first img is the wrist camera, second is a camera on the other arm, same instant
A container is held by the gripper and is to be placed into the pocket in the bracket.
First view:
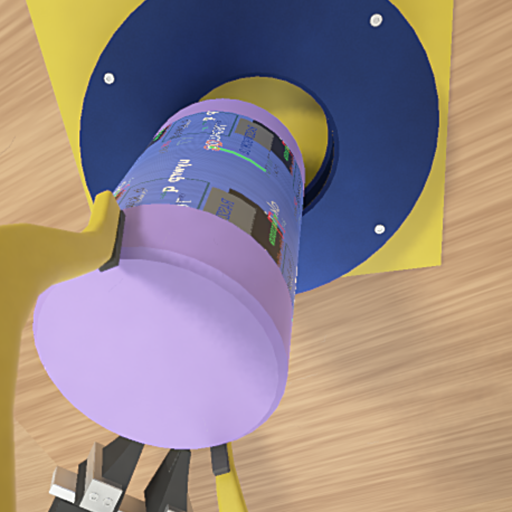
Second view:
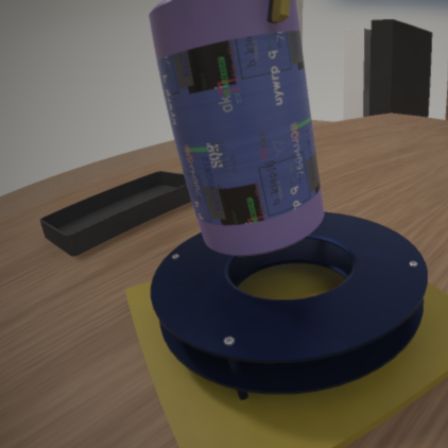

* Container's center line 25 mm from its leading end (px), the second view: (253, 180)
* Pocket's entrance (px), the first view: (252, 159)
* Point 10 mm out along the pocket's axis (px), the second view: (288, 246)
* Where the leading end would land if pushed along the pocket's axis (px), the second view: (267, 265)
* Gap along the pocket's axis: 25.3 mm
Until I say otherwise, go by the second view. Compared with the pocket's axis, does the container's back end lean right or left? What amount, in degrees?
7° left
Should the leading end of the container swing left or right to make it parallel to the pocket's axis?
Left
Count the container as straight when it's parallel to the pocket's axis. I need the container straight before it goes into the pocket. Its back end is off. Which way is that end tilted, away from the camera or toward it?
Toward the camera.
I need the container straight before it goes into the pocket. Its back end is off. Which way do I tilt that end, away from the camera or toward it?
Away from the camera.
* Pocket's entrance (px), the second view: (290, 262)
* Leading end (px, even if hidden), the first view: (223, 176)
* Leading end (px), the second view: (263, 223)
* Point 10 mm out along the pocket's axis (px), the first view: (253, 167)
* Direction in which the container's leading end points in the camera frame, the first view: [0.26, -0.55, 0.79]
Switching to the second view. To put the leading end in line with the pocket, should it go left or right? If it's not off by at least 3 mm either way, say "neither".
Right
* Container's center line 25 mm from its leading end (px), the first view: (213, 202)
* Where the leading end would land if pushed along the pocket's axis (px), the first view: (224, 155)
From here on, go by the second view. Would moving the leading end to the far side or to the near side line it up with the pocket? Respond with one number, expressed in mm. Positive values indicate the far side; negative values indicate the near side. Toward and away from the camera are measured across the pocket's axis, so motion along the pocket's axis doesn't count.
1.8
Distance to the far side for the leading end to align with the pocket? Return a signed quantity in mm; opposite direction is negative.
1.8
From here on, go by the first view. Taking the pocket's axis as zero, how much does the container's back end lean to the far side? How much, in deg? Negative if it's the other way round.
1
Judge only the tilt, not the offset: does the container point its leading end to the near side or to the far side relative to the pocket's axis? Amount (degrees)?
1° to the near side
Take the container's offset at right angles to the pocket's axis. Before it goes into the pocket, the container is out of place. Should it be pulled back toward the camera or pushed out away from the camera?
Pushed out
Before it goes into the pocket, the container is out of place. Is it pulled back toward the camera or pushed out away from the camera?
Pulled back
